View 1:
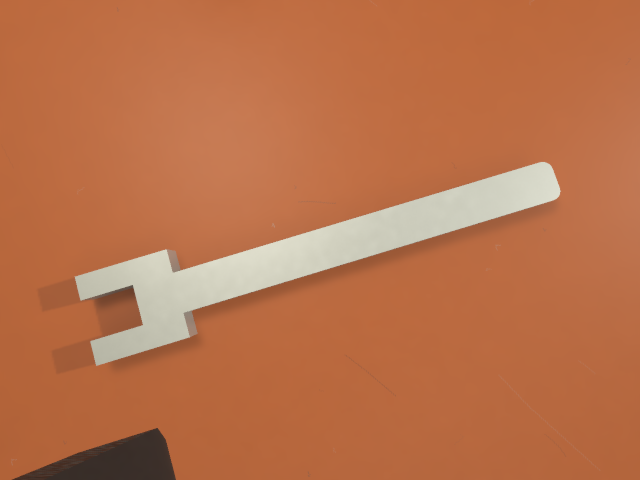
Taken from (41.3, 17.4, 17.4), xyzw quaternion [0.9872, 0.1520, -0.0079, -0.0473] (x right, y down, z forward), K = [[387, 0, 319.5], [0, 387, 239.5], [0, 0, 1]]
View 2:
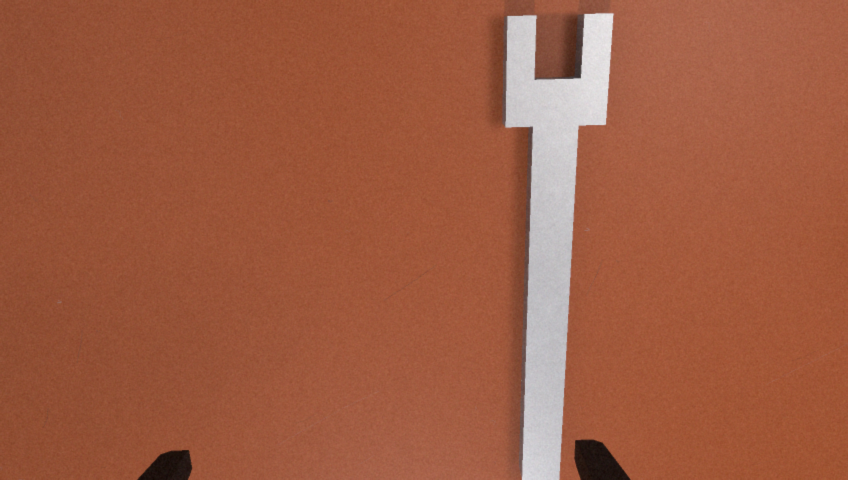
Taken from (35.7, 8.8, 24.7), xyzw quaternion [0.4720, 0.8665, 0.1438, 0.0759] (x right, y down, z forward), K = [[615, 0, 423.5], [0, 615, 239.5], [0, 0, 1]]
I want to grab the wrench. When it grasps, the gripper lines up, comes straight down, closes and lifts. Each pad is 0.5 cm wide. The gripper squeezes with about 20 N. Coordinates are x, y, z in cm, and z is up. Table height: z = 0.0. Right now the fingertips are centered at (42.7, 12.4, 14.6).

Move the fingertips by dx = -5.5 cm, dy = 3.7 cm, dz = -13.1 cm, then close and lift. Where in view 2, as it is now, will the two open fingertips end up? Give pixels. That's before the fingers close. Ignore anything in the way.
(459, 179) and (655, 174)

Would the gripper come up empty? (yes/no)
yes

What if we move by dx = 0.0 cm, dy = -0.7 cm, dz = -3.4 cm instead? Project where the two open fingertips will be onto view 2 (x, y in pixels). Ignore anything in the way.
(215, 356) and (520, 348)

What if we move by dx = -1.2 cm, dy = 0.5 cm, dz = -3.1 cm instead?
(278, 346) and (591, 338)
